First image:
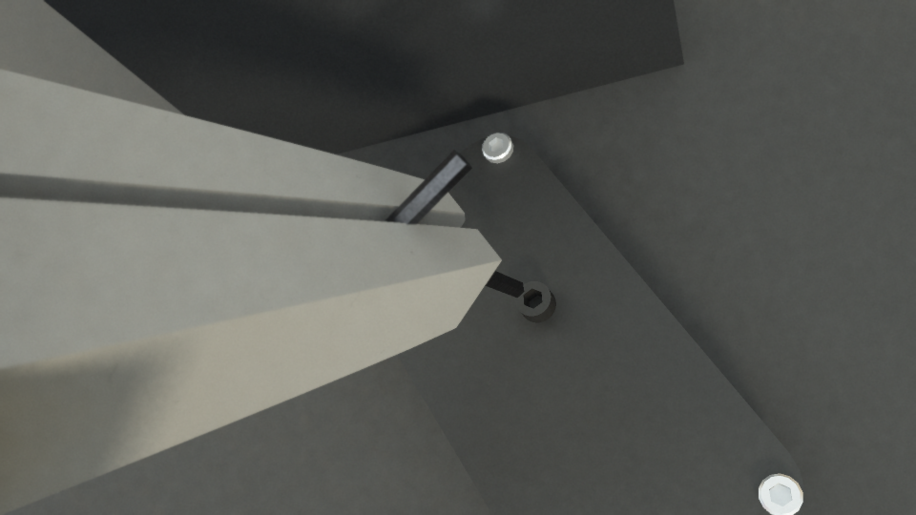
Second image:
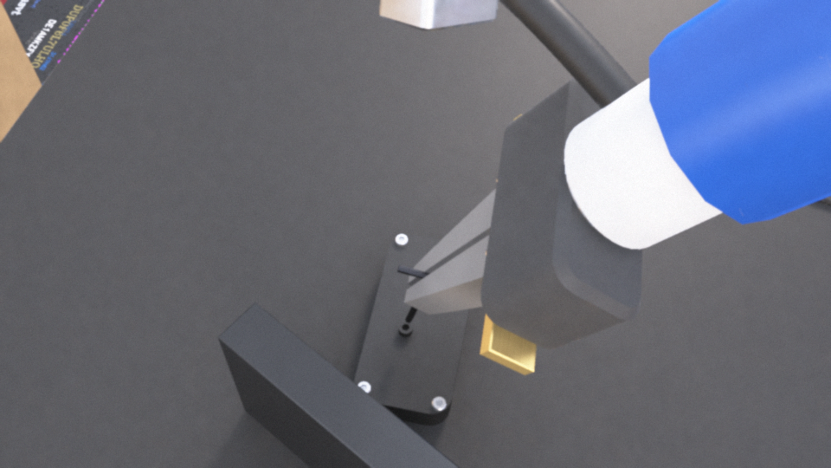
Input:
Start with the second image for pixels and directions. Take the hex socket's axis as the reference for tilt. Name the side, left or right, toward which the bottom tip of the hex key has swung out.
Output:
left

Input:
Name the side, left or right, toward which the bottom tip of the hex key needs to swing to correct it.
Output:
right

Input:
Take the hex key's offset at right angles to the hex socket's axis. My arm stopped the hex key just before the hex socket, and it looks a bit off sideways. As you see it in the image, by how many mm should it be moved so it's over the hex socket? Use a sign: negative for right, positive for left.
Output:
+1.2 mm

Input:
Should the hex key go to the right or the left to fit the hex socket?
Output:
It should go to the left.

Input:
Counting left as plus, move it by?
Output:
1.2 mm
